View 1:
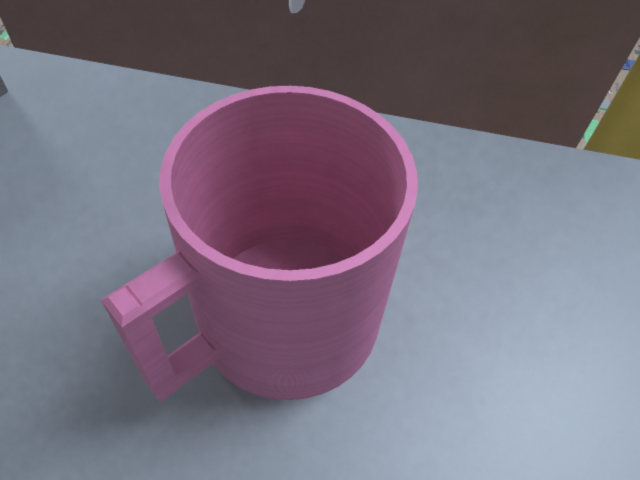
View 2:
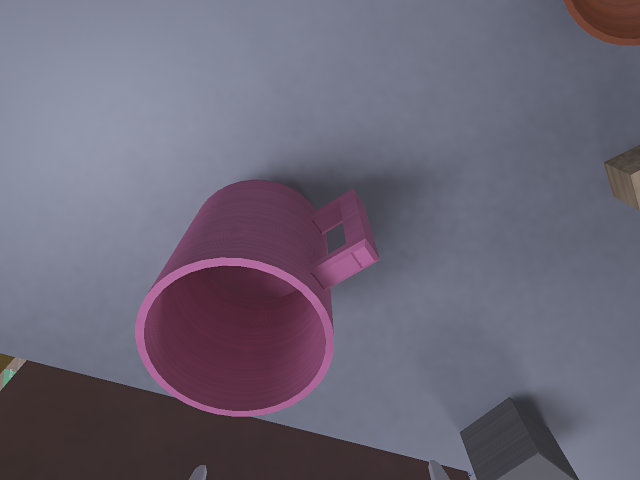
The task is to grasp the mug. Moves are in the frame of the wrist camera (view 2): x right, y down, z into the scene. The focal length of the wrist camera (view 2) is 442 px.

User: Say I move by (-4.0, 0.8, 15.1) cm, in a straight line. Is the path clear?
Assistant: No
